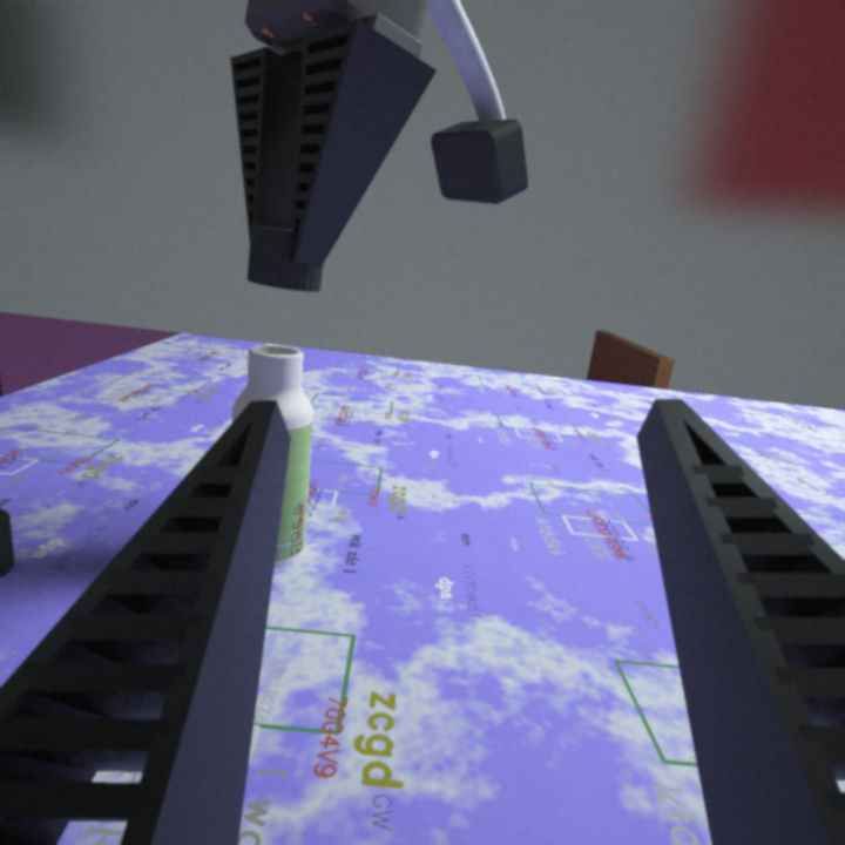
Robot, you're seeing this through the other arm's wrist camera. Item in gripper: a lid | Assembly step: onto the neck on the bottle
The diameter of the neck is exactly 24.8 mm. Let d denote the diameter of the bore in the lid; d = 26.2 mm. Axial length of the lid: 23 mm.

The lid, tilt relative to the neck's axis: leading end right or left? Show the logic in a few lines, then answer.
Leading end at (284, 285)
20 mm back along its center line: (288, 239)
If it were straight, that would be at (286, 238)
The difference has a component of 2.3 px right
At about 2.37 px/mm, that's 2.3 / 2.37 = 1.0 mm
Its rear end leans asin(1.0 / 20) = 3° that way, so its leading end points left
Answer: Left

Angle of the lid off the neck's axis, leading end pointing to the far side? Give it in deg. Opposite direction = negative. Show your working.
If it were straight, the lid would be seen about 85° from end-on
It's seen about 84° from end-on
Its rear end leans 85 - 84 = 1° to the near side, so its leading end points to the far side
Answer: 1

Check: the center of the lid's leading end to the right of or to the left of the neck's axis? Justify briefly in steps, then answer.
Leading end at (284, 285), neck at (276, 350)
Gap along the axis ≈ 30.0 mm
Pushed straight on, it lands at (281, 351)
Its miss has a component of 4.8 px right
Scale that way ≈ 2.23 px/mm
Offset = 4.8 / 2.23 = 2.2 mm
Answer: Right

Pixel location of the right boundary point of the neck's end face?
(302, 352)

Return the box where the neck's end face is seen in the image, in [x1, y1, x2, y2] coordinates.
[249, 345, 302, 356]

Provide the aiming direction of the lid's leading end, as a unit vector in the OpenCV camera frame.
[-0.17, 0.94, 0.29]

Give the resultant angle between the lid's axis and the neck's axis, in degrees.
3°
